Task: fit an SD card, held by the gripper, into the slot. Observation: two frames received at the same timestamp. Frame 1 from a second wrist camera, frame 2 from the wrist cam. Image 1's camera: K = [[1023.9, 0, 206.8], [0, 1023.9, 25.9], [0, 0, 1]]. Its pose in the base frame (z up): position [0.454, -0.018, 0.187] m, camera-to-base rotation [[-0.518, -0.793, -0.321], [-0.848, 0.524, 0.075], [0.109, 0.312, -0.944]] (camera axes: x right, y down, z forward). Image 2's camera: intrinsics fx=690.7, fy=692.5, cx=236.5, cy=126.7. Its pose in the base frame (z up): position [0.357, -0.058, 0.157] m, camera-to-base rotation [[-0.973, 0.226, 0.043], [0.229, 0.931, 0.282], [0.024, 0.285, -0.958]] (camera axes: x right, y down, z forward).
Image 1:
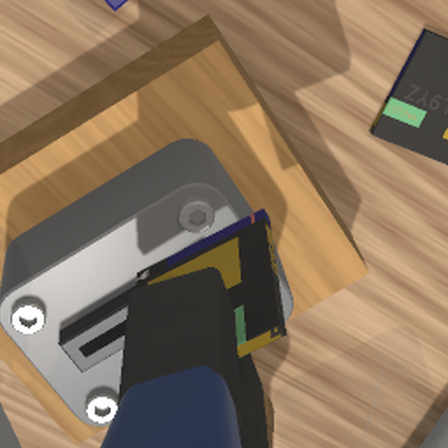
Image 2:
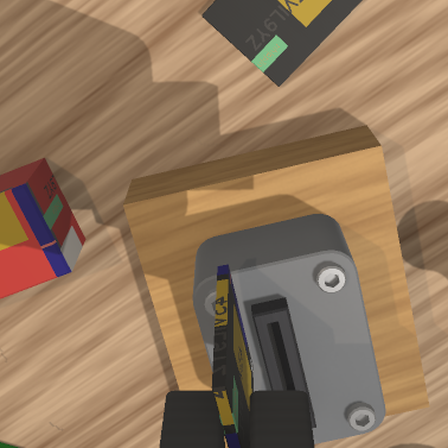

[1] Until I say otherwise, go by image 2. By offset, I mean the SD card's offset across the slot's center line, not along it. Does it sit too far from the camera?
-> No.
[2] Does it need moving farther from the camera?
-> Yes.
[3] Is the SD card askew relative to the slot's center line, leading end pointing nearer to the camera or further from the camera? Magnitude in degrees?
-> 5° nearer
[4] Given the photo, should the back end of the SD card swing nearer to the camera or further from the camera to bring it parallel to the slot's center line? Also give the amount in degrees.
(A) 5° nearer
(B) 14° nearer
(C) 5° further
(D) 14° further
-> A
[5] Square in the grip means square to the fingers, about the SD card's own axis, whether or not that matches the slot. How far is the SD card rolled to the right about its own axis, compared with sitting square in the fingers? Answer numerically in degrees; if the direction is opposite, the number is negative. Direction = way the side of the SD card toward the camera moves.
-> -12
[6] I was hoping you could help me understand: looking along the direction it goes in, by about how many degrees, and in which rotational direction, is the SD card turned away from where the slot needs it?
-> 2° clockwise
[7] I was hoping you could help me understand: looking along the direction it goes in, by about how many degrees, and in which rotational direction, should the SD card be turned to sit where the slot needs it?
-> 2° counterclockwise
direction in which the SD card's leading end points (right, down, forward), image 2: [0.00, -0.37, 0.93]
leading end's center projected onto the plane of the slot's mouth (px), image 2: [235, 313]
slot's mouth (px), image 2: [285, 374]
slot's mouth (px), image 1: [142, 317]
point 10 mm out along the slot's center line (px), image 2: [290, 407]
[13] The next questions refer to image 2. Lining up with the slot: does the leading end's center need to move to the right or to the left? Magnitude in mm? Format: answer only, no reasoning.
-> 8.7 mm right
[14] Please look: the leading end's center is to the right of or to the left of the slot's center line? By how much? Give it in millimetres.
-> 8.7 mm left
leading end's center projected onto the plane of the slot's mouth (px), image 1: [201, 241]
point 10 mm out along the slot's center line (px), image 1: [145, 353]
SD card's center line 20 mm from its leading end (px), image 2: [235, 391]
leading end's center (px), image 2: [235, 316]
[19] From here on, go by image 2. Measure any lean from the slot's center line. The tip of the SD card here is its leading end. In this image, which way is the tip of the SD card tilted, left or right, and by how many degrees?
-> Right, 2 degrees
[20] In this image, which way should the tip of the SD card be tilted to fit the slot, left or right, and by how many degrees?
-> Left, 2 degrees
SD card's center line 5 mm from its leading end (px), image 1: [203, 261]
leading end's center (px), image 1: [202, 244]
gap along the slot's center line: 1.2 mm
